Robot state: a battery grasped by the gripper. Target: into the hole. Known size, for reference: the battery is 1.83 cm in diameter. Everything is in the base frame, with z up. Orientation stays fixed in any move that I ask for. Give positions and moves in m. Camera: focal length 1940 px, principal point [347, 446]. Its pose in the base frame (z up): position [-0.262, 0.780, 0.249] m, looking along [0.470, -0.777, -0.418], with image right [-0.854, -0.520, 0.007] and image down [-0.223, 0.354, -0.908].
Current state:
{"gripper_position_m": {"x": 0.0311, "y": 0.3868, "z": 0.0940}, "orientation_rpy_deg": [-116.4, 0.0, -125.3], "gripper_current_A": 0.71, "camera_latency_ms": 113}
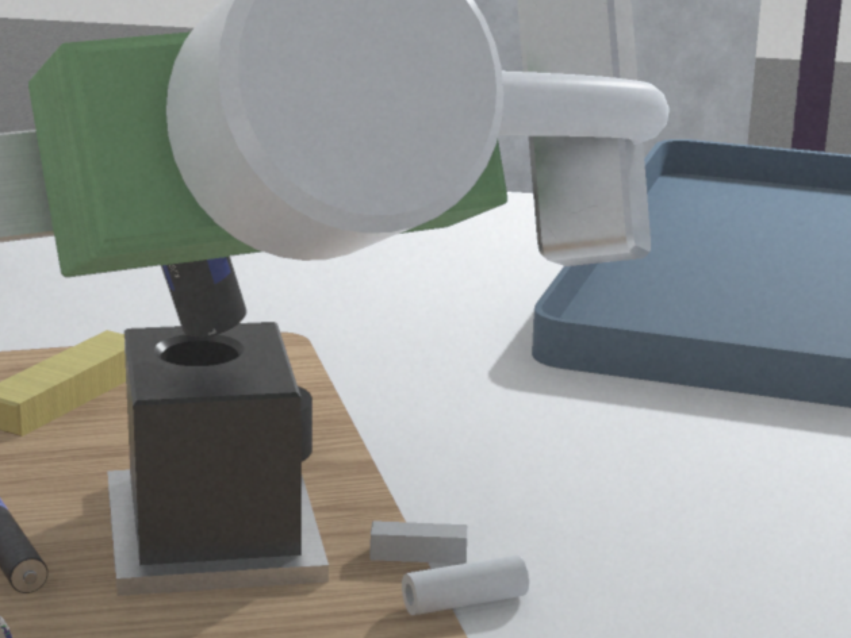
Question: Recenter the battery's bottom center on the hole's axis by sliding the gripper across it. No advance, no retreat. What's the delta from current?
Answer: {"x": 0.0046, "y": 0.0012, "z": 0.0000}
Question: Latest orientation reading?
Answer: [-116.4, 0.0, -125.3]
